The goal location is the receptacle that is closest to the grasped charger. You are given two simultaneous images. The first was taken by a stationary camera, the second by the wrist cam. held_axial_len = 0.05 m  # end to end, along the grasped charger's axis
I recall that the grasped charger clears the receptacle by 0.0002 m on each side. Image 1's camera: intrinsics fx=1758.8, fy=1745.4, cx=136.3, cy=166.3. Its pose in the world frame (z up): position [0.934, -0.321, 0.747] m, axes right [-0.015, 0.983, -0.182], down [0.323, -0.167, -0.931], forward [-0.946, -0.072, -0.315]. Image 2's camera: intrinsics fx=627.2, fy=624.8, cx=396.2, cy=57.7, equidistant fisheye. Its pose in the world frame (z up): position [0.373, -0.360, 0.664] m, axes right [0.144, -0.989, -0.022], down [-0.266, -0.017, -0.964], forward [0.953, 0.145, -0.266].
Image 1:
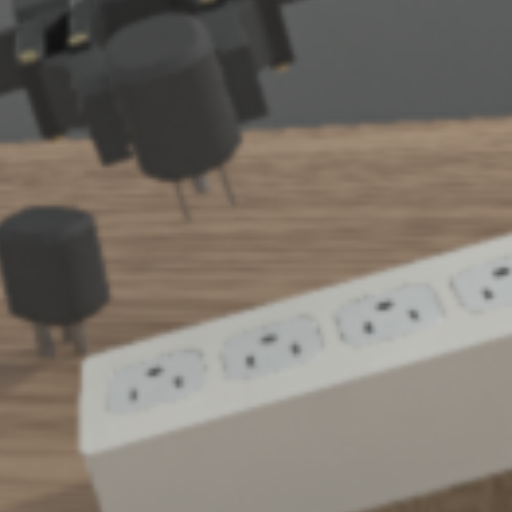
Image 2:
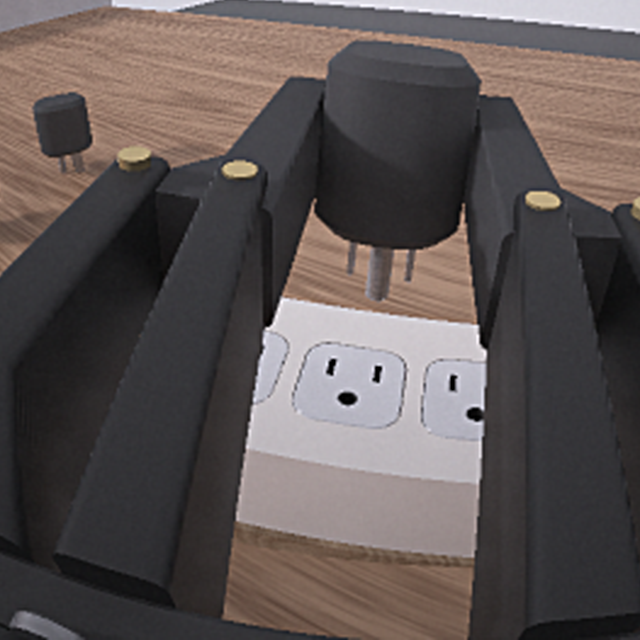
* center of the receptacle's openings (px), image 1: (271, 347)
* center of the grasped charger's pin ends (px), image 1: (206, 200)
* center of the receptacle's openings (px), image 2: (351, 383)
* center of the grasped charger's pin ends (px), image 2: (378, 283)
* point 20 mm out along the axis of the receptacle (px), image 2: (355, 329)
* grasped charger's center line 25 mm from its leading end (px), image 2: (391, 176)
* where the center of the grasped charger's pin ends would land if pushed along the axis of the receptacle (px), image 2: (365, 413)
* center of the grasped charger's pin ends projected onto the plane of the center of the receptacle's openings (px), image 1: (249, 337)
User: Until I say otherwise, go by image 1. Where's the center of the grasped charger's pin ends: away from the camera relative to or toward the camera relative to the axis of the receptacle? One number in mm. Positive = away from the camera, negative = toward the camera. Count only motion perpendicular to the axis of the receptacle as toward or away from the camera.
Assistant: 10.5
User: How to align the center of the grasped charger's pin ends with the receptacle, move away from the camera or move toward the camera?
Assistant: toward
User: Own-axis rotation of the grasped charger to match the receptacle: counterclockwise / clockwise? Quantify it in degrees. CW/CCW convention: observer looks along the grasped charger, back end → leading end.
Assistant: 4 degrees clockwise
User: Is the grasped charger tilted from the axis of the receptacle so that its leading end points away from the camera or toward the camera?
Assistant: away
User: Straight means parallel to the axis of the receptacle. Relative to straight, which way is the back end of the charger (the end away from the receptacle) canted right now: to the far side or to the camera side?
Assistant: Camera side
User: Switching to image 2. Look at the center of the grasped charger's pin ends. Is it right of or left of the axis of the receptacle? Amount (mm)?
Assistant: 4.3 mm right
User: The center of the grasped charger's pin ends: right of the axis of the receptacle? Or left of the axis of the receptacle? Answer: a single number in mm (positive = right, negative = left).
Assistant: 4.3
